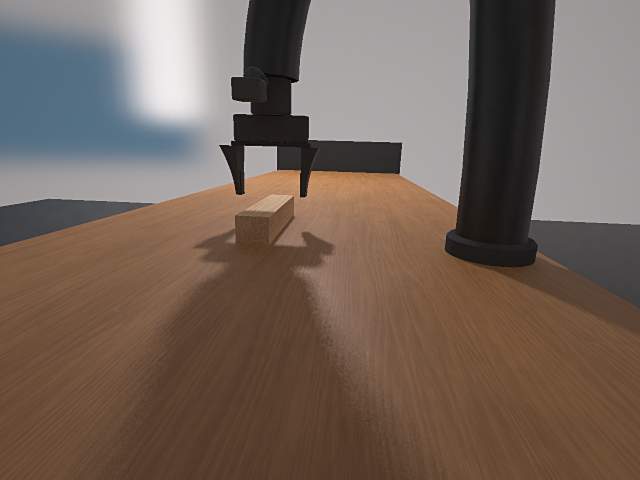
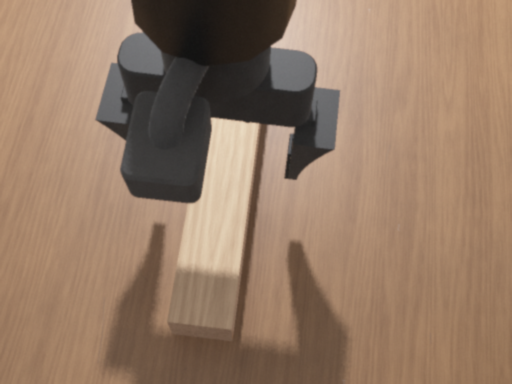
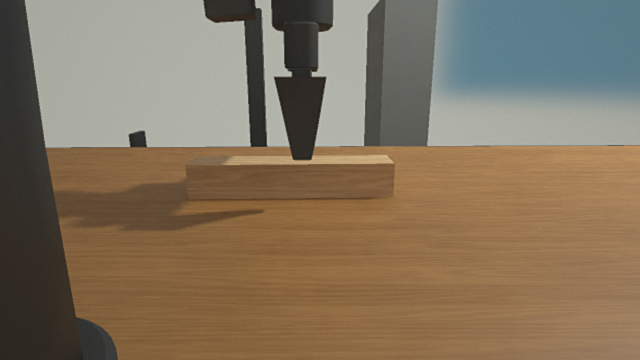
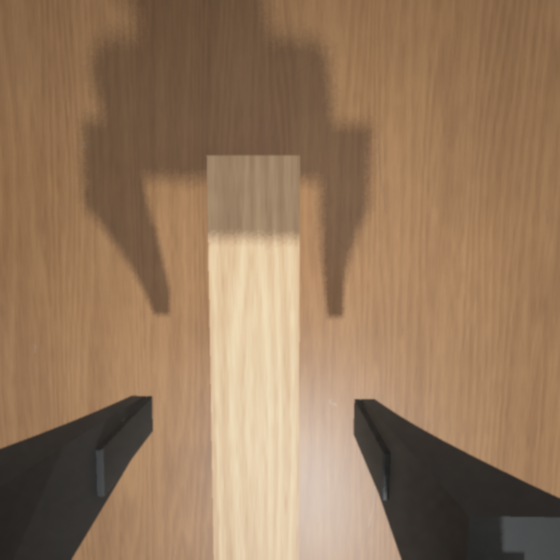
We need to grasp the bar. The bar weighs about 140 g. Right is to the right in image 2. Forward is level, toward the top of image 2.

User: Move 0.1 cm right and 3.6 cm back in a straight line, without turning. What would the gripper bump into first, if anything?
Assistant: Nothing
